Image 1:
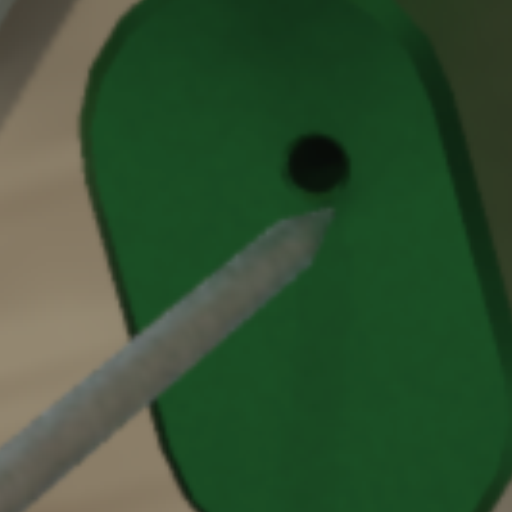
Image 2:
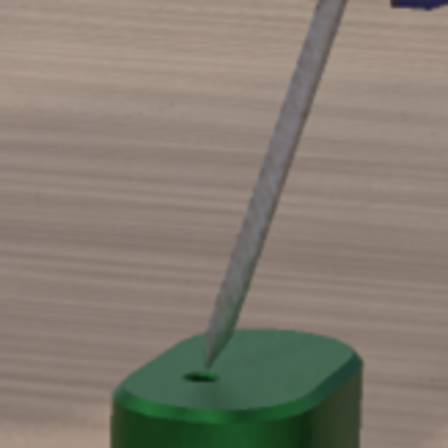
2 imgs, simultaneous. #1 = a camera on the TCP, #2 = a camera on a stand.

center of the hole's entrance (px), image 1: [315, 167]
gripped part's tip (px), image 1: [331, 211]
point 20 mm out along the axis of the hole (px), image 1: [194, 350]
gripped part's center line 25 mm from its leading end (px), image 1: [2, 487]
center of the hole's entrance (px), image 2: [201, 377]
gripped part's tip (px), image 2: [206, 369]
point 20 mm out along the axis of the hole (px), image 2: [210, 159]
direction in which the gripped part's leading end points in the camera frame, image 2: [-0.33, 0.93, 0.15]
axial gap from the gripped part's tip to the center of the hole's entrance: 0.2 mm
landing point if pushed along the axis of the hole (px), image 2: [206, 371]
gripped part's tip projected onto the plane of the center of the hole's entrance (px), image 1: [332, 209]
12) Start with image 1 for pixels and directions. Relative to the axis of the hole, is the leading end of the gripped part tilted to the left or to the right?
right
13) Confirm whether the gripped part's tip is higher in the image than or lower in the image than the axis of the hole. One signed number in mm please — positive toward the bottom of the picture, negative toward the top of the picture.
2.1
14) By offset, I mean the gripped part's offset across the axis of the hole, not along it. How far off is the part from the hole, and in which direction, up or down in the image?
2.1 mm down
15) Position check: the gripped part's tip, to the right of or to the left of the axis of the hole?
right
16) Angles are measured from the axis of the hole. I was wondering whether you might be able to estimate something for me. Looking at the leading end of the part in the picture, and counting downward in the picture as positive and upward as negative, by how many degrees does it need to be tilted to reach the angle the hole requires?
+3°
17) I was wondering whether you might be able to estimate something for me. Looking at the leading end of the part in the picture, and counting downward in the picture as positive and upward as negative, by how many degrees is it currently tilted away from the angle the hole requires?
-3°
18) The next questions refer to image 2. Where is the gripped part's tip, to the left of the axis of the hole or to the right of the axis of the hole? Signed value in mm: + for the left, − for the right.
-0.5
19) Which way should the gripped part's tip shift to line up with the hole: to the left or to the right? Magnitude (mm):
left, 0.5 mm
